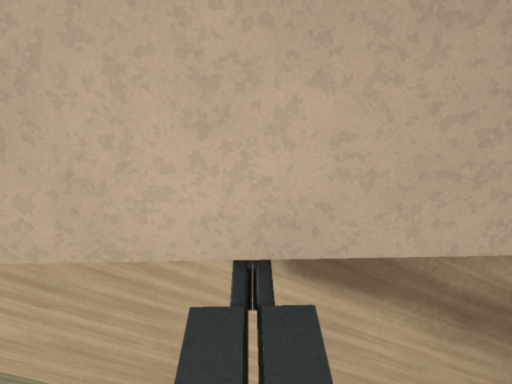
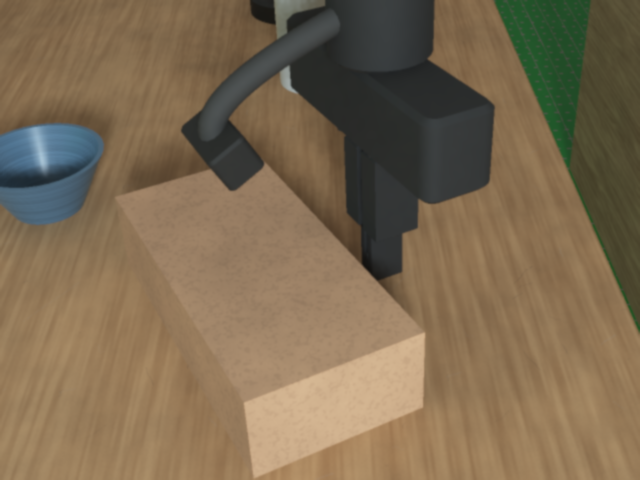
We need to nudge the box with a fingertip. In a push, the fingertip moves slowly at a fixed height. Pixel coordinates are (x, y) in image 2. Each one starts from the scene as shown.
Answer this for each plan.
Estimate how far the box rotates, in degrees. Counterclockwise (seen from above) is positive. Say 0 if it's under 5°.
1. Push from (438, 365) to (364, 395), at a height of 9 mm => -16
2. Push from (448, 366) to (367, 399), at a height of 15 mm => -17
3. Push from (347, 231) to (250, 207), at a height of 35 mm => 14
